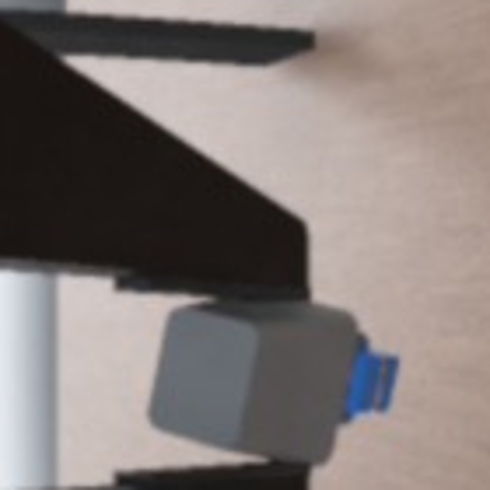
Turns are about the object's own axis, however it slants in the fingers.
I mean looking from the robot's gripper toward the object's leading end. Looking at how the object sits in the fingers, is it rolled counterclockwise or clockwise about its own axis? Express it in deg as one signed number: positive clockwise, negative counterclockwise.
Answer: 14

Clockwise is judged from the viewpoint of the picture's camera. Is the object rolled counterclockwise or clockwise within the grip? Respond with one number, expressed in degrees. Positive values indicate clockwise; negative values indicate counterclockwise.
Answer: 14

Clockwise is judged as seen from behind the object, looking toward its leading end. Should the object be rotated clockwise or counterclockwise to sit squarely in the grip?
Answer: counterclockwise

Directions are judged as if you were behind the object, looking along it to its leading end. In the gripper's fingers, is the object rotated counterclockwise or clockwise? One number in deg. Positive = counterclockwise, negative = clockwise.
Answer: -14

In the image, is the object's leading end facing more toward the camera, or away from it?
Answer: away
